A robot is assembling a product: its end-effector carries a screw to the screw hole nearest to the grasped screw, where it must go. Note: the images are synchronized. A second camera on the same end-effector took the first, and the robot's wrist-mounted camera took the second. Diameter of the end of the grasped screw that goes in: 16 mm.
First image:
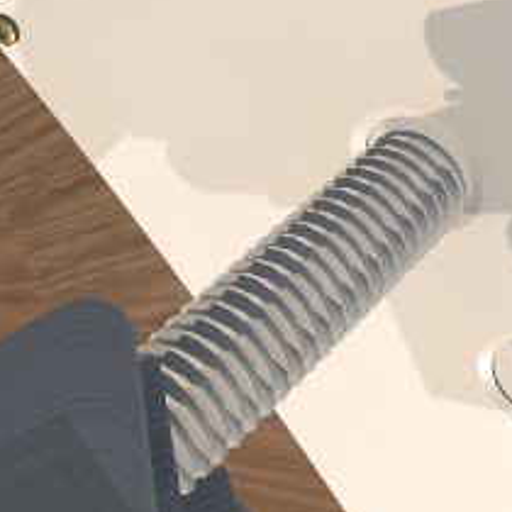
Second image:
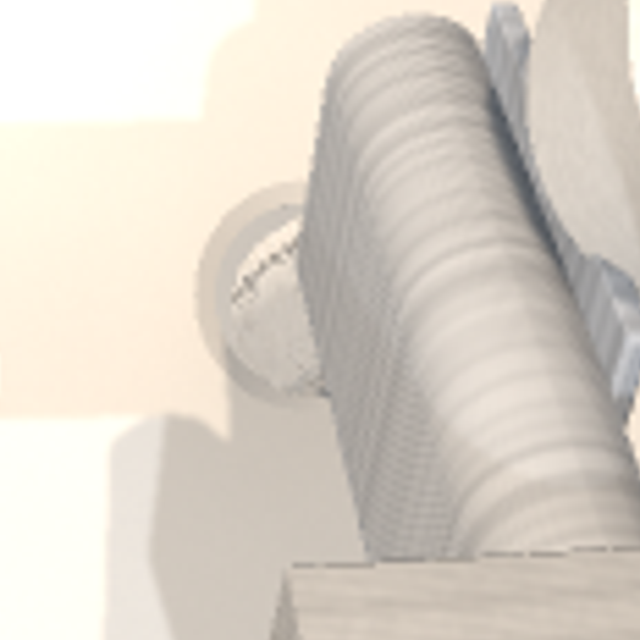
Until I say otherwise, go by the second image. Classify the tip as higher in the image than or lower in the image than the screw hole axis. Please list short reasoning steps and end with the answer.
Tip at (313, 312), screw hole at (308, 294)
Gap along the axis ≈ 2.0 mm
Pushed straight in, it lands at (308, 314)
Its miss has a component of 19.2 px toward the bottom of the picture
Scale that way ≈ 11.09 px/mm
Offset = 19.2 / 11.09 = 1.7 mm
Answer: lower

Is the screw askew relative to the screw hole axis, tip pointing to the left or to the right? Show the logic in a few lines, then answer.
Tip at (313, 312)
50 mm back along its center line: (511, 217)
If it were straight, that would be at (475, 257)
The difference has a component of 38.8 px to the right
At about 13.77 px/mm, that's 38.8 / 13.77 = 2.8 mm
Its rear end leans asin(2.8 / 50) = 3° that way, so its tip points to the left
Answer: left

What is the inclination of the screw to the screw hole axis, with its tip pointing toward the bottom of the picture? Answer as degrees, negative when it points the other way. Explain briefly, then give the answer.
Tip at (313, 312)
50 mm back along its center line: (511, 217)
If it were straight, that would be at (475, 257)
The difference has a component of 38.5 px toward the top of the picture
At about 14.53 px/mm, that's 38.5 / 14.53 = 2.6 mm
Its rear end leans asin(2.6 / 50) = 3° that way, so its tip points toward the bottom of the picture
Answer: 3
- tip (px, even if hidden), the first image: (419, 178)
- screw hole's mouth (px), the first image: (415, 171)
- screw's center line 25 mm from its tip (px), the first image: (317, 274)
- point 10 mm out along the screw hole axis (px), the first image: (382, 209)
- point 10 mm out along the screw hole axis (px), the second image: (333, 285)
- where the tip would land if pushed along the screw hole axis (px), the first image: (425, 170)

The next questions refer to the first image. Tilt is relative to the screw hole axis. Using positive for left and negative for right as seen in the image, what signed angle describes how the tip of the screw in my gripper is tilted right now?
-4°

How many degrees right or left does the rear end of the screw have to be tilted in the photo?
4° right.
